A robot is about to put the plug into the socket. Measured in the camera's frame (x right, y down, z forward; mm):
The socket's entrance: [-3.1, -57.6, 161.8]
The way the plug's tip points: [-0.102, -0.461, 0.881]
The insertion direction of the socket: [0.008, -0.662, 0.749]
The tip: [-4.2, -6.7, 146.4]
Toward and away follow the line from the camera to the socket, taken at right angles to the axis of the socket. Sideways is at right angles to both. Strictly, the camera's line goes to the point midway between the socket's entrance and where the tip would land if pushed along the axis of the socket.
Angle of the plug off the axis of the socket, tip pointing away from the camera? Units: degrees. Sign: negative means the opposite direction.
14
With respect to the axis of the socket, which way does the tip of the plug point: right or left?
Left
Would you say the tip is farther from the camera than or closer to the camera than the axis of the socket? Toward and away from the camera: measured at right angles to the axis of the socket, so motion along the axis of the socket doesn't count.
Farther
